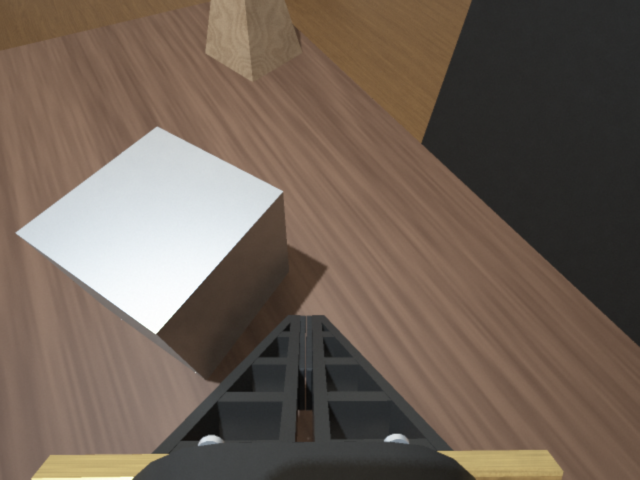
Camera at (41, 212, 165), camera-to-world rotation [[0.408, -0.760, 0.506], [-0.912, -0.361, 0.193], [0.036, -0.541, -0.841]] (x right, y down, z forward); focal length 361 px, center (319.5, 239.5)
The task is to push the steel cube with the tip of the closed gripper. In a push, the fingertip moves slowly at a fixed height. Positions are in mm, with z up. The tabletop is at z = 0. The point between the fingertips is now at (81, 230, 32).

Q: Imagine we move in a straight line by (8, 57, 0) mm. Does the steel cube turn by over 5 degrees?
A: No.

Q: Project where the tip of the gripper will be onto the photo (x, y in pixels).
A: (191, 259)

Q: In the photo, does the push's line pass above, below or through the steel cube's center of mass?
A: Through it

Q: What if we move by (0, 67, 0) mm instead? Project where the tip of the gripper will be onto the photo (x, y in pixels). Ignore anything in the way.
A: (157, 265)

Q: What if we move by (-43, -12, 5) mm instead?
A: (281, 472)

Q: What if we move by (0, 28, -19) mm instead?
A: (247, 320)
